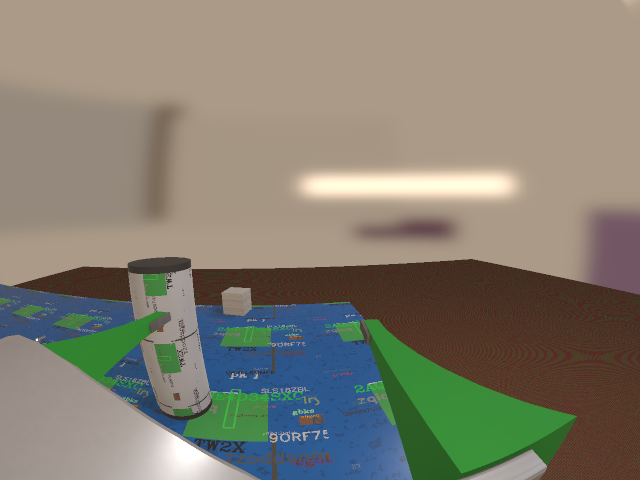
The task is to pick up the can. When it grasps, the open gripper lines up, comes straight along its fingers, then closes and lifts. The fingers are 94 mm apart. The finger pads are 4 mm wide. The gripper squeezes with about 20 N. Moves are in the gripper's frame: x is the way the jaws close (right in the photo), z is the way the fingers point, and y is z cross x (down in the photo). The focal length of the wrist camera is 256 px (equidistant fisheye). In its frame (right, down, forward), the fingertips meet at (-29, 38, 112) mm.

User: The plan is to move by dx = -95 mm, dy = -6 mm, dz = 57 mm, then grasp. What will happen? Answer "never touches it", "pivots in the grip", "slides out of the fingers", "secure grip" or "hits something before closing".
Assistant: secure grip
